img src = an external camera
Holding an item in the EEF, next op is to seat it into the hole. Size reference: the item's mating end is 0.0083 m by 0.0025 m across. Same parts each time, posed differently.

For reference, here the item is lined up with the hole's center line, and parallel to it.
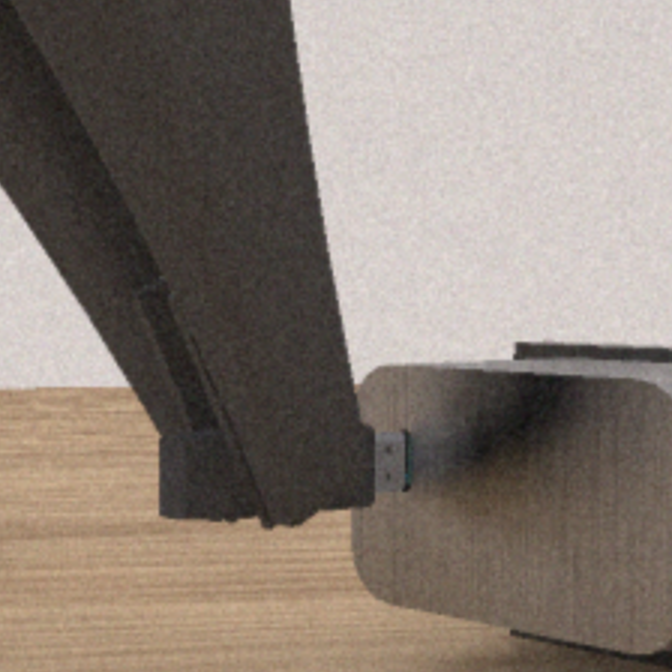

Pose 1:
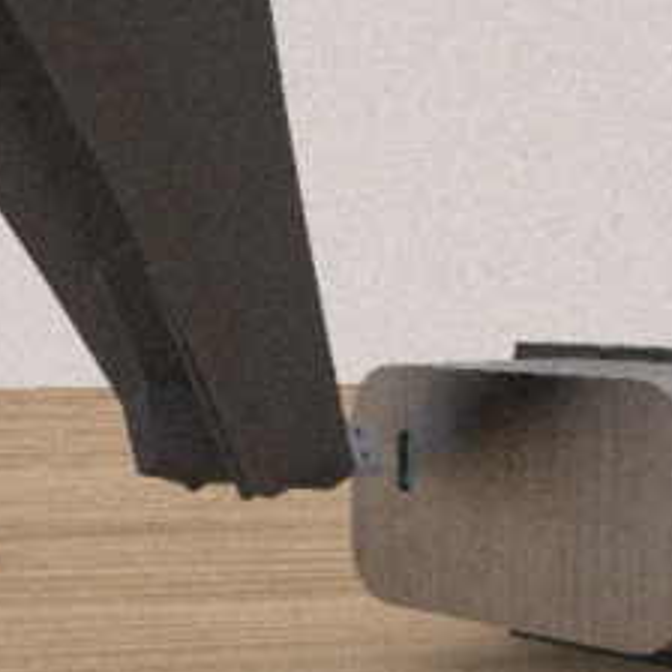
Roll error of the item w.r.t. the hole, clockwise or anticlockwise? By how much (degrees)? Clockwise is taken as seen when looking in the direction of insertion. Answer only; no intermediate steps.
31 deg anticlockwise

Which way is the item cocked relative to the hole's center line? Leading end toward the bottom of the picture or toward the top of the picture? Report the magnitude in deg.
6 deg down

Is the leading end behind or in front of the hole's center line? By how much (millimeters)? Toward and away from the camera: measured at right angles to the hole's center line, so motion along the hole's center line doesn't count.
2.8 mm behind

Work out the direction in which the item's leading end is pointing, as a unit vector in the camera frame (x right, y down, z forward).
[0.81, 0.06, 0.58]

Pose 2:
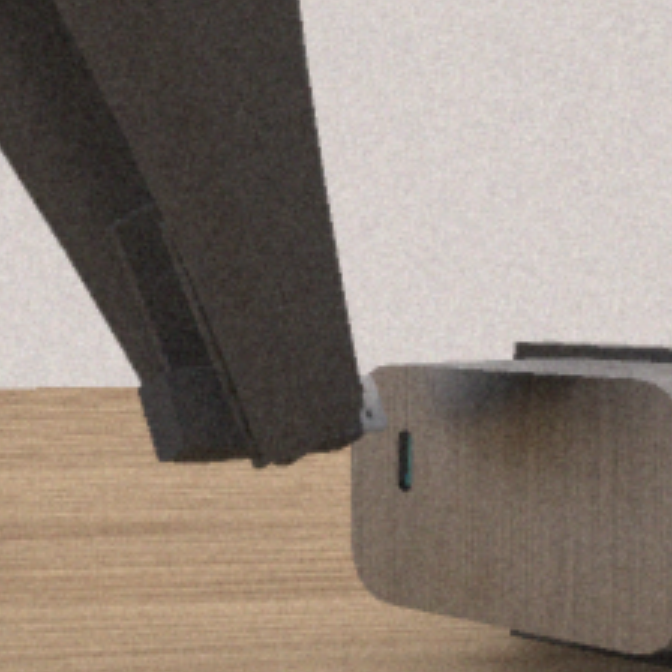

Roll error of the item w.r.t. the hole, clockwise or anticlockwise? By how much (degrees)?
25 deg anticlockwise

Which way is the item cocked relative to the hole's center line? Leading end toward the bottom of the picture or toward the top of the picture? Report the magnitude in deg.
1 deg up

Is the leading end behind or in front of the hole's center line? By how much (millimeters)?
0.9 mm in front

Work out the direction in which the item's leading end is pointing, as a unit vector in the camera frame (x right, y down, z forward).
[0.73, -0.06, 0.68]

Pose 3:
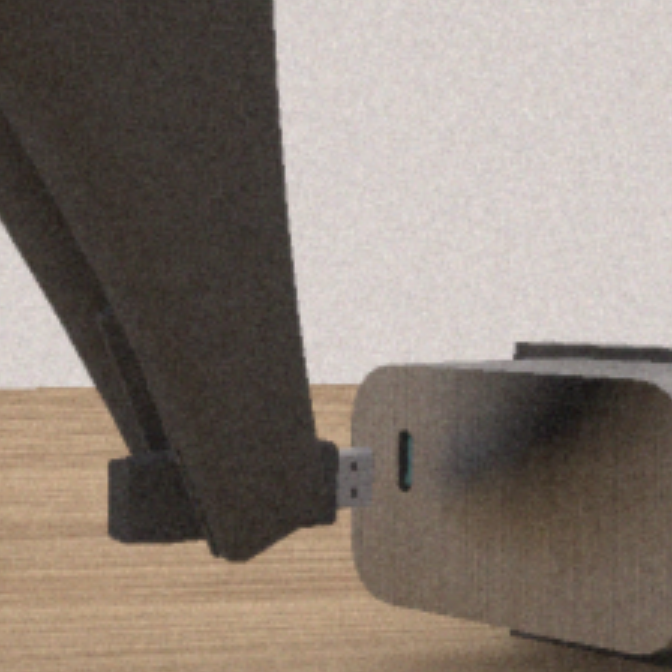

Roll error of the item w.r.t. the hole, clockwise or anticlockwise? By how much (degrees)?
3 deg clockwise

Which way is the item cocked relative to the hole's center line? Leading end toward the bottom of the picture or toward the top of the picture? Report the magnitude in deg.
1 deg up

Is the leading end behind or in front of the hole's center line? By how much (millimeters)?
0.2 mm behind

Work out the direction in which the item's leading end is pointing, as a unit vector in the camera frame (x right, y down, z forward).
[0.85, -0.08, 0.52]

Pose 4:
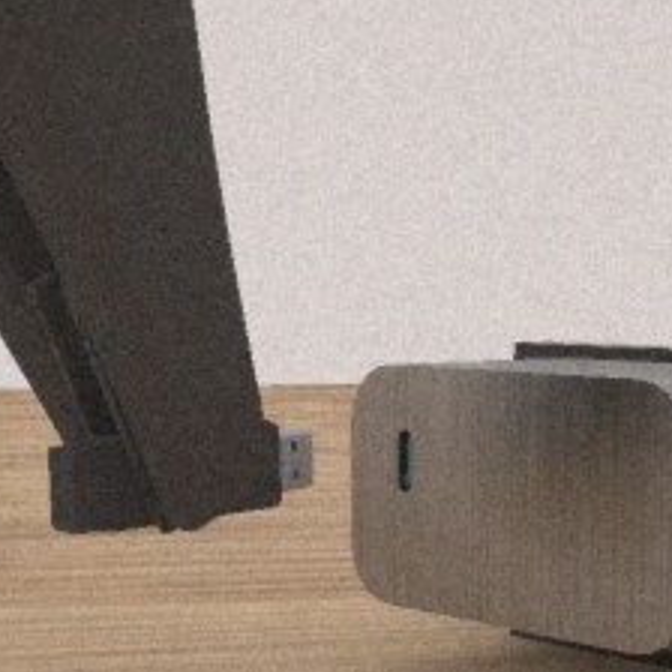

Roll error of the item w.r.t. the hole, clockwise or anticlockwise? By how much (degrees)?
0 deg

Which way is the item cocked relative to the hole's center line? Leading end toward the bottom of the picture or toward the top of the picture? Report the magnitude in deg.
3 deg up

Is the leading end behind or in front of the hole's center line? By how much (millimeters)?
0.8 mm in front

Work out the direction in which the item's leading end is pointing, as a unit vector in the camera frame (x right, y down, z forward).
[0.79, -0.10, 0.60]

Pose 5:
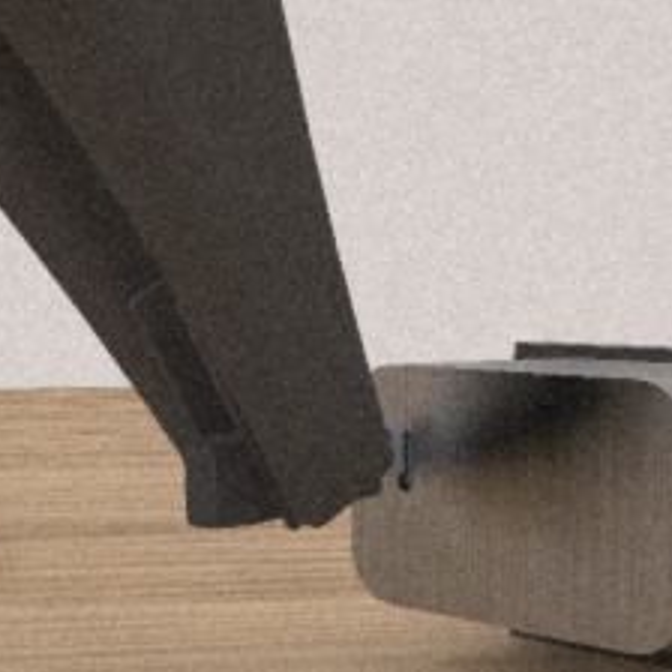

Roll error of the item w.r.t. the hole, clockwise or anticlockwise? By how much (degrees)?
0 deg

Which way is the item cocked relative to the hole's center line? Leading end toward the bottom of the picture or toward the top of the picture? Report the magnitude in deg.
5 deg up

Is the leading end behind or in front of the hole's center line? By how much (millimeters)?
0.7 mm in front

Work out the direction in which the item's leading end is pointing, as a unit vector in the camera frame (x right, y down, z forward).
[0.69, -0.14, 0.71]
